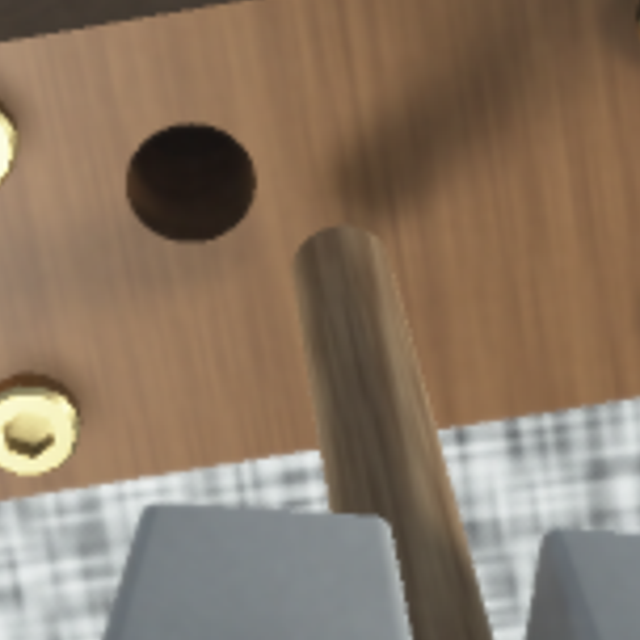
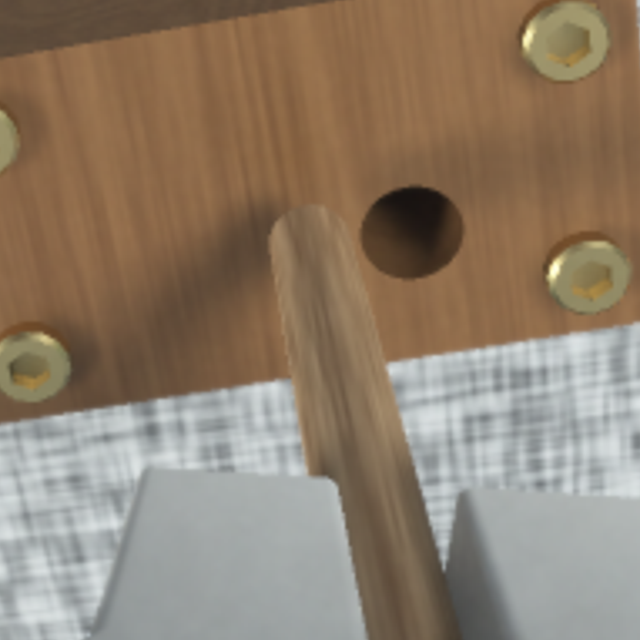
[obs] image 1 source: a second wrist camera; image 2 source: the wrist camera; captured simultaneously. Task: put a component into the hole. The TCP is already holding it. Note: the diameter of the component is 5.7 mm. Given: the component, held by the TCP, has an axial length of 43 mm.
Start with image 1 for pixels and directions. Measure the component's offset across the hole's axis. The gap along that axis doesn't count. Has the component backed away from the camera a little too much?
Yes

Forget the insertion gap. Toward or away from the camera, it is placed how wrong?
Too far away from the camera

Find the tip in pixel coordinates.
[341, 271]

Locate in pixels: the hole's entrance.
[190, 183]

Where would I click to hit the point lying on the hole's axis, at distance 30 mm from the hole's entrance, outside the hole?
[207, 470]

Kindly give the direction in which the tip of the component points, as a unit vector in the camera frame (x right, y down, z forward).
[-0.01, -0.31, 0.95]

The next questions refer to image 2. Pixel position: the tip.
[310, 241]

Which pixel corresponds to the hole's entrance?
[411, 233]

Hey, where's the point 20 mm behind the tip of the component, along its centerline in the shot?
[344, 399]

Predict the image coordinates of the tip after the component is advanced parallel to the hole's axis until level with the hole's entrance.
[301, 202]

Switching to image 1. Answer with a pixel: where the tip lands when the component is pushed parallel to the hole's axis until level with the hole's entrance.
[330, 222]

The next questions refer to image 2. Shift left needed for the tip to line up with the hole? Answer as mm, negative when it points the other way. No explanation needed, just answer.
-7

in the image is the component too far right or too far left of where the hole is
too far left
